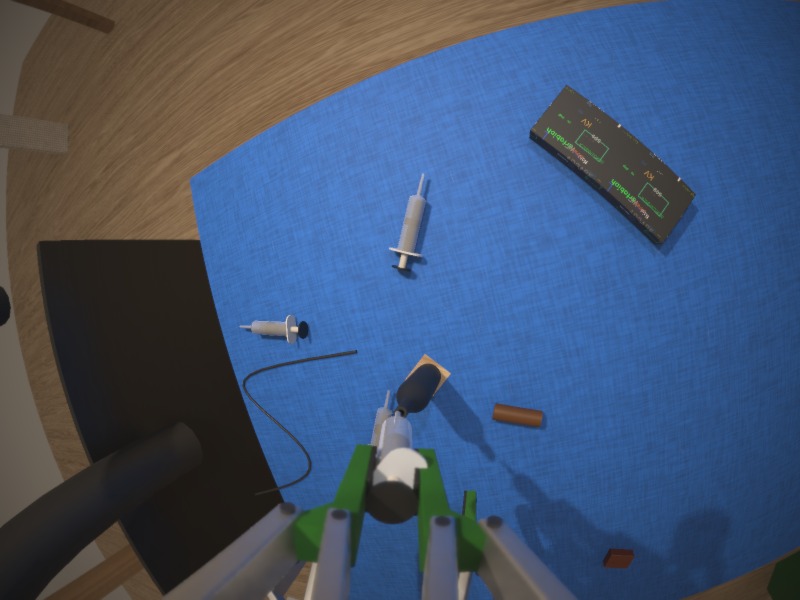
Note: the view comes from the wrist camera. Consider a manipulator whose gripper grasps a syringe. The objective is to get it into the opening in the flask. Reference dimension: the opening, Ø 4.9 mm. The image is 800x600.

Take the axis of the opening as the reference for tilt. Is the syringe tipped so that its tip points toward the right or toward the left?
Its tip points toward the left.

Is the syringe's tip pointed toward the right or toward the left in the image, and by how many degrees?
Toward the left, 10.4°

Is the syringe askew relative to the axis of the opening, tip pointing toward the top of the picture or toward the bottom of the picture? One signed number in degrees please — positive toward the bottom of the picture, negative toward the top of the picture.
-5.6

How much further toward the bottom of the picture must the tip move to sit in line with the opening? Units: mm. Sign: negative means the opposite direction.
4.4

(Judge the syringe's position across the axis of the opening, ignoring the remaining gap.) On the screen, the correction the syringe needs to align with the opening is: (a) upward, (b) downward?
(b) downward
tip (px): (397, 413)
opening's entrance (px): (400, 413)
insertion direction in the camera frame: [0.20, 0.03, 0.98]
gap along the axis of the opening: 15.7 mm
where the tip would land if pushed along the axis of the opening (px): (403, 406)
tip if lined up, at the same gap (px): (395, 420)
